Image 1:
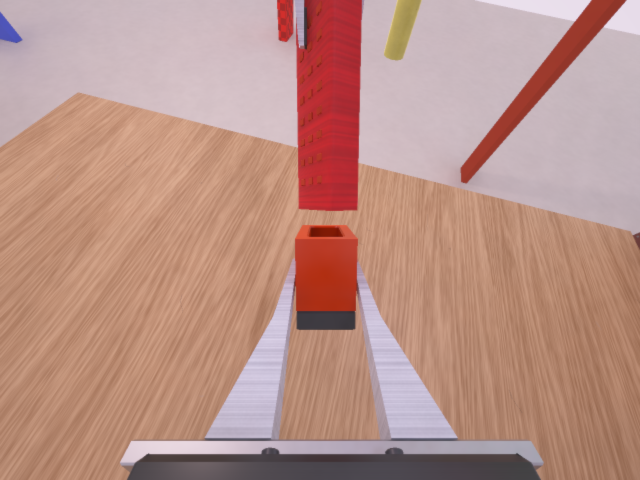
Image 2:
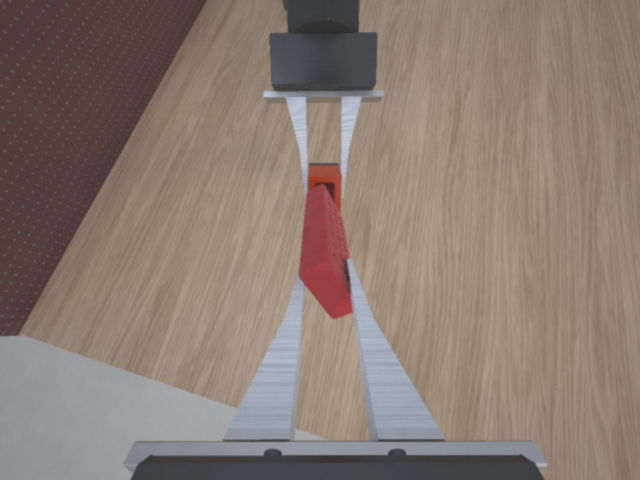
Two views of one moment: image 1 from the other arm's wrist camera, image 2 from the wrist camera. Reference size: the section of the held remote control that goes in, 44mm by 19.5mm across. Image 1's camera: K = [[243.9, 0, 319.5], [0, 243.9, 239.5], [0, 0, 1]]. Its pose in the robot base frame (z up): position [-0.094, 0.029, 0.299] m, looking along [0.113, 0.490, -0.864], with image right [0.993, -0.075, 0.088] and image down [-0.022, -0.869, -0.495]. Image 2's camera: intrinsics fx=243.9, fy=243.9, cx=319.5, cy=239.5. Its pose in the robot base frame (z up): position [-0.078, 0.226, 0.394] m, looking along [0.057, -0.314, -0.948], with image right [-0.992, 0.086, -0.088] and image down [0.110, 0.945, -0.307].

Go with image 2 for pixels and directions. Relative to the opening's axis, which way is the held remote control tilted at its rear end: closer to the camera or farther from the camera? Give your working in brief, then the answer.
Tip at (325, 206)
50 mm back along its center line: (326, 233)
If it were straight, that would be at (326, 231)
The difference has a component of 2.0 px farther from the camera
At about 1.08 px/mm, that's 2.0 / 1.08 = 1.9 mm
Its rear end leans asin(1.9 / 50) = 2° that way, so its tip points closer to the camera
=> Farther

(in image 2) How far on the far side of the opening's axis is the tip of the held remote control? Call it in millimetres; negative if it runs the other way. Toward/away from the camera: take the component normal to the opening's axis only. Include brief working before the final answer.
Image 2: tip at (325, 206), opening at (324, 203)
Image 1: tip at (325, 209), opening at (325, 230)
Let g be the gap along the axis, d the offset away from image 2's camera, and s the offset to the right in image 2
s ≈ 0.1 mm
In image 2 it looks 2.4 mm out along the axis: 0.39 g + 0.92 d = 2.4
In image 1 it looks 13.1 mm out along the axis: 0.99 g + 0.15 d - 0.01 s = 13.1
Solving: g = 13.7 mm, d = -3.2 mm
=> -3.2

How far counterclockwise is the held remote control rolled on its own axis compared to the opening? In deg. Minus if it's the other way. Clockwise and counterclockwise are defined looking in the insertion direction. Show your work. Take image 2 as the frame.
Across its tip, its midline runs from (316, 210) to (333, 202)
Matched to the opening, that would run from (315, 206) to (334, 206)
So it's rolled about 28° counterclockwise
=> 28

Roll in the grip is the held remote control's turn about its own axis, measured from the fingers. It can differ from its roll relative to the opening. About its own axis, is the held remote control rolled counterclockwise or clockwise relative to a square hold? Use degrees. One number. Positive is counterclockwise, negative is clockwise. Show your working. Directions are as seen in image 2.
Across its tip, its midline runs from (316, 210) to (333, 202)
Square in the fingers, that would run from (315, 206) to (334, 206)
So it's rolled about 28° counterclockwise
=> 28

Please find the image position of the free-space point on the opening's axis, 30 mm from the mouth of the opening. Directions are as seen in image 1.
(325, 183)

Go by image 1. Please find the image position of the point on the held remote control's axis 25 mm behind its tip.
(325, 168)

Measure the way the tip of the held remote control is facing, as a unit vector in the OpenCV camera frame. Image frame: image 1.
[0.00, 0.99, 0.15]

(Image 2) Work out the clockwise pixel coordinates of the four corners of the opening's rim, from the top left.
(314, 183), (335, 182), (334, 223), (315, 223)

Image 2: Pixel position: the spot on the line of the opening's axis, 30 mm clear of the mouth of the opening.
(325, 216)

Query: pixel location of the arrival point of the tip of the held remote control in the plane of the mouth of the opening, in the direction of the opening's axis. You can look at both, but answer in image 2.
(324, 201)

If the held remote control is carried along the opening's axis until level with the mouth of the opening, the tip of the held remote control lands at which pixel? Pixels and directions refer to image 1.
(325, 231)

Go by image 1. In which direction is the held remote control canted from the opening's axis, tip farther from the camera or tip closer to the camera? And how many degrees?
2° closer

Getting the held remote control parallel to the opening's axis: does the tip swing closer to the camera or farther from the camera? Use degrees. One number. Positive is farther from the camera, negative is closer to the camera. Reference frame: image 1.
2
